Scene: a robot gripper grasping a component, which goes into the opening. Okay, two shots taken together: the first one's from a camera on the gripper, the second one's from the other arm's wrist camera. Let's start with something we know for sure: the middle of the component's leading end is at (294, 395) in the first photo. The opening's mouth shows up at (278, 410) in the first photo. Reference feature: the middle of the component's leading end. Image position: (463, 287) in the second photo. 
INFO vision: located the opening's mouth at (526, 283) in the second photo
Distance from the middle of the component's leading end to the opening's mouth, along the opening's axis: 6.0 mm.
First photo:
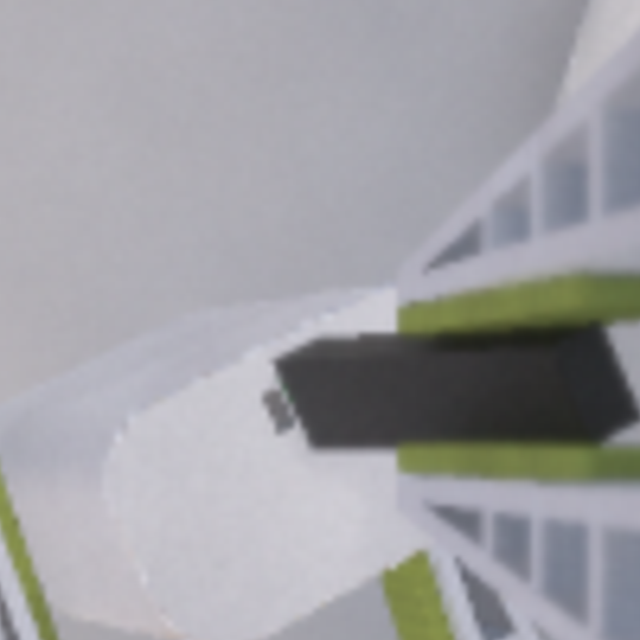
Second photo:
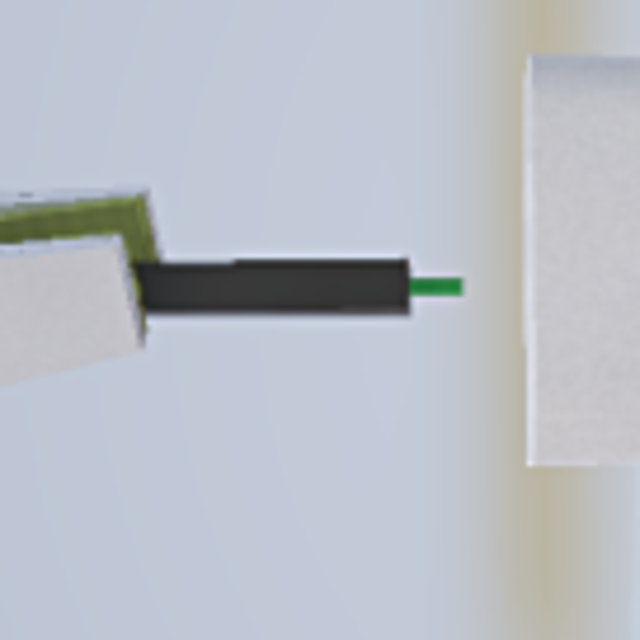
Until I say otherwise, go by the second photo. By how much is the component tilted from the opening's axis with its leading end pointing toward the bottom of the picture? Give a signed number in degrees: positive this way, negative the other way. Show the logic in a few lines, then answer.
Leading end at (463, 287)
20 mm back along its center line: (246, 289)
If it were straight, that would be at (246, 288)
The difference has a component of 0.9 px toward the bottom of the picture
At about 10.6 px/mm, that's 0.9 / 10.6 = 0.1 mm
Its rear end leans asin(0.1 / 20) = 0° that way
So: 0
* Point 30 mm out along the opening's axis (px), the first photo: (417, 406)
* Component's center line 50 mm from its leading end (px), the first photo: (560, 385)
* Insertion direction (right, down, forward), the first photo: [-0.42, 0.00, 0.91]
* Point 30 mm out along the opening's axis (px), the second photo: (199, 285)
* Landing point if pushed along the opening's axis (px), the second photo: (526, 286)
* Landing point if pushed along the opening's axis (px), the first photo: (270, 396)
